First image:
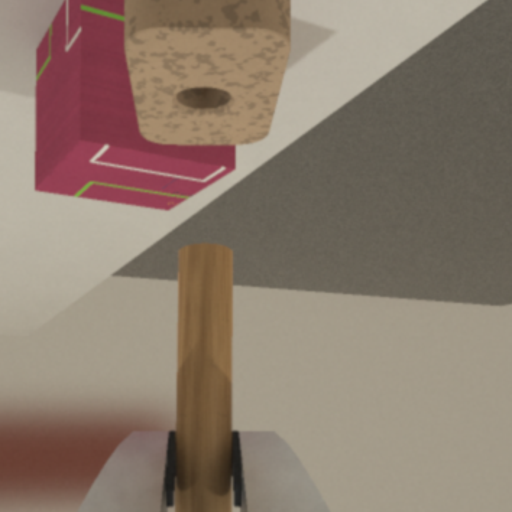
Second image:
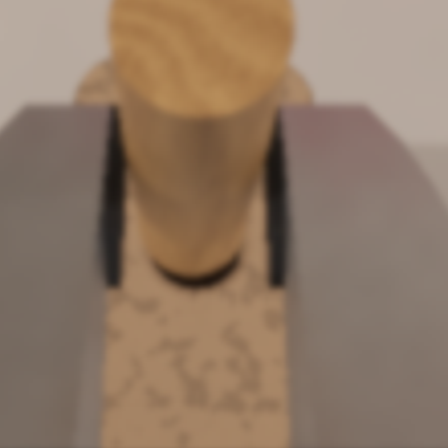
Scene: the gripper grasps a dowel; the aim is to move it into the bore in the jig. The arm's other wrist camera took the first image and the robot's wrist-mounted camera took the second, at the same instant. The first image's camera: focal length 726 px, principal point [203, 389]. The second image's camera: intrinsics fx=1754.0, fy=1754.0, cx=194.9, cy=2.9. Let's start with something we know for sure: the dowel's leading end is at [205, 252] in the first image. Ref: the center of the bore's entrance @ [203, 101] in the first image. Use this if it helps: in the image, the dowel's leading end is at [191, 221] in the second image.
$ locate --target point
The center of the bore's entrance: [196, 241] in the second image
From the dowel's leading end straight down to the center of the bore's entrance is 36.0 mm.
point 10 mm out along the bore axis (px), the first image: [203, 144]
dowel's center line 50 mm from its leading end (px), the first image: [203, 485]
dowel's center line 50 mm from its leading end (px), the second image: [196, 134]
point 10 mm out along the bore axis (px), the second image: [196, 223]
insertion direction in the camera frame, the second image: [0.00, 0.35, 0.94]
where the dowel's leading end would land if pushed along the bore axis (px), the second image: [192, 287]
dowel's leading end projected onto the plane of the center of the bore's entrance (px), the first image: [205, 89]
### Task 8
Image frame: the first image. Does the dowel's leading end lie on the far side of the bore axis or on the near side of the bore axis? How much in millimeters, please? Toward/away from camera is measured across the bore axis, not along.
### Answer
near side, 6 mm
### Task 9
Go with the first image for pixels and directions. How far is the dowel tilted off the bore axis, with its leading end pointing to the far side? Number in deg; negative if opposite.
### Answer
5.5
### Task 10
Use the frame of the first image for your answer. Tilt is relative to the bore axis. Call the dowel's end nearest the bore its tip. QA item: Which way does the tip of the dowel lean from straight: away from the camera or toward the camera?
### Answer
The tip leans 5.5° away from the camera.
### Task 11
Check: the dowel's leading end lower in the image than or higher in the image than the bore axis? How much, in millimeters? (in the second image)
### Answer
lower, 6 mm
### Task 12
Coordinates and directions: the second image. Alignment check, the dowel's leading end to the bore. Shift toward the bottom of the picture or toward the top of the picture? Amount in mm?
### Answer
up, 6 mm
